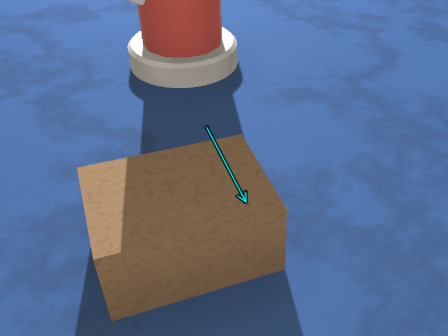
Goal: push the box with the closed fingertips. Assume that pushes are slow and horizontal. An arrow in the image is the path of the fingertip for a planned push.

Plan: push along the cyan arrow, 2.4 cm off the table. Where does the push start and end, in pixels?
From (206, 127) to (245, 201)

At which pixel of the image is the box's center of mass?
(182, 219)

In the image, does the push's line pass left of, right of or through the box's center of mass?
Right of it

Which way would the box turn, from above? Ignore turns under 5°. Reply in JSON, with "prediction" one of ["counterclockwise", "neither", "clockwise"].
{"prediction": "clockwise"}
